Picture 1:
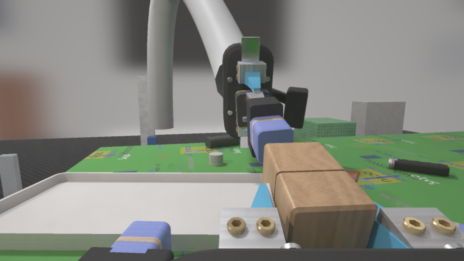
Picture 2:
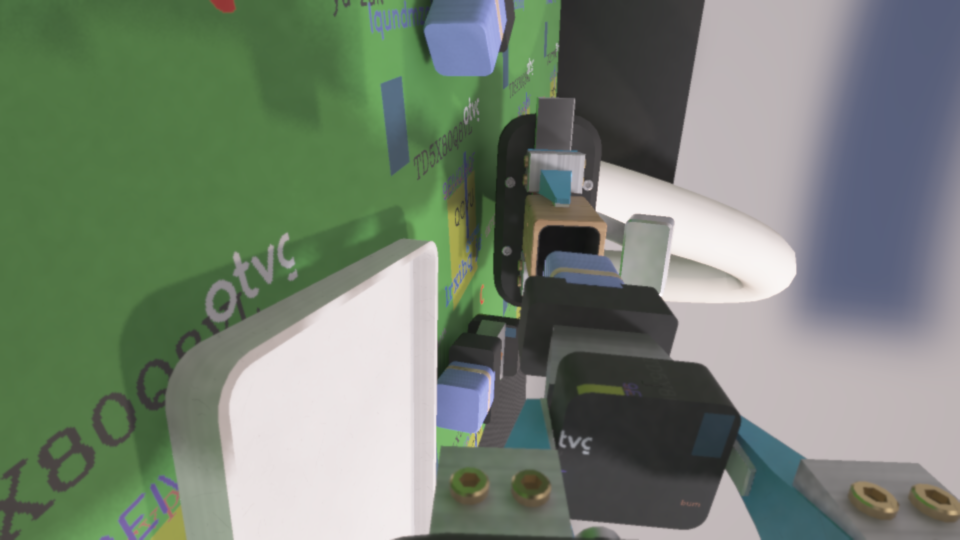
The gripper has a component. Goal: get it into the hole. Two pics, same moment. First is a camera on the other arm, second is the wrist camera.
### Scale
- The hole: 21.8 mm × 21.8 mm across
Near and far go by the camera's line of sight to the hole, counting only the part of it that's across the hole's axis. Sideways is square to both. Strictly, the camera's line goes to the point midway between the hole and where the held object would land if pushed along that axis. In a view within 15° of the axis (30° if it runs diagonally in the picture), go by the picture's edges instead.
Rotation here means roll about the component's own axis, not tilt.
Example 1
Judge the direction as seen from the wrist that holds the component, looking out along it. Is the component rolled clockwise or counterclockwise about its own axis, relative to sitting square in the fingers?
clockwise
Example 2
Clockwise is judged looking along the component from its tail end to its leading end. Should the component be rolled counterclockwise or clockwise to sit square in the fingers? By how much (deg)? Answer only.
4 deg counterclockwise
